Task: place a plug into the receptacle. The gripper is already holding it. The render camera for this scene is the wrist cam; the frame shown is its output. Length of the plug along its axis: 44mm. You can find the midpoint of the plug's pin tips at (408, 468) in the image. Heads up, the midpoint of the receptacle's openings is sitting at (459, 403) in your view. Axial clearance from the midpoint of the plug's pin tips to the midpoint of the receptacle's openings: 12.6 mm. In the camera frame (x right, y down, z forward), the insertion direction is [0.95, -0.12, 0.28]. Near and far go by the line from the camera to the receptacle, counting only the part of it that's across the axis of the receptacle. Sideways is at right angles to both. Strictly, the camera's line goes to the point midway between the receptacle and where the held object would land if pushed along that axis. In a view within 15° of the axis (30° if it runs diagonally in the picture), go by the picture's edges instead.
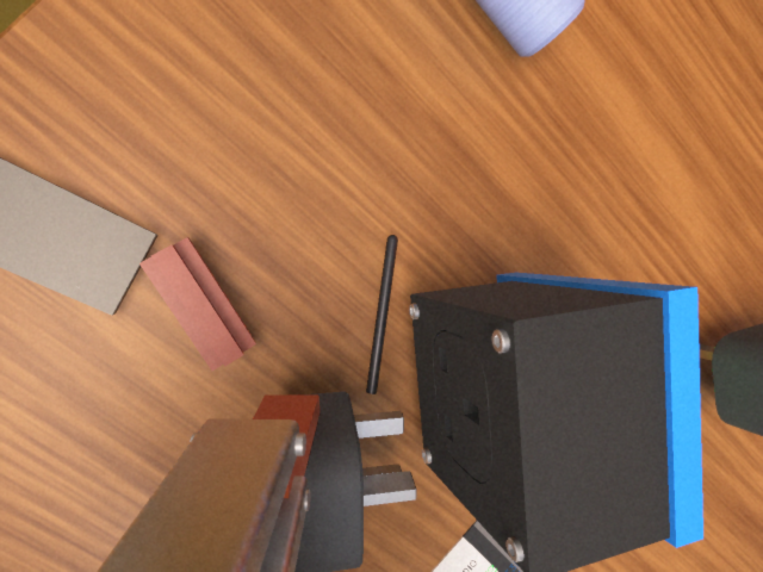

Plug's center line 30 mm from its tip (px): (314, 478)
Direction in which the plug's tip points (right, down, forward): [0.98, -0.05, 0.17]
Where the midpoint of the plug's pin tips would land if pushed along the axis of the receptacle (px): (444, 459)
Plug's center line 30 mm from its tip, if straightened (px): (316, 489)
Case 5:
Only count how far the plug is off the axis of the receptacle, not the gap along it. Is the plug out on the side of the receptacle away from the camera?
Yes
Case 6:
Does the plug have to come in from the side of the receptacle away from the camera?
Yes
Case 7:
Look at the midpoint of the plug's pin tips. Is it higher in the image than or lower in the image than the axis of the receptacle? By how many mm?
Lower, 15.4 mm
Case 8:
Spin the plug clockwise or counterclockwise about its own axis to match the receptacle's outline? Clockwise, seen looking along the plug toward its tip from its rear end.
Counterclockwise
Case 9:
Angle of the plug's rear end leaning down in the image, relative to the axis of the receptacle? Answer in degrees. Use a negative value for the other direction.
-6
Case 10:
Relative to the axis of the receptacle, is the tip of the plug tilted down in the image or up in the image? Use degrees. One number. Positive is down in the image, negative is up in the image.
+6
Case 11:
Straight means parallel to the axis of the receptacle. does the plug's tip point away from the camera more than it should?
no
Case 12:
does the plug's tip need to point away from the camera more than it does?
yes
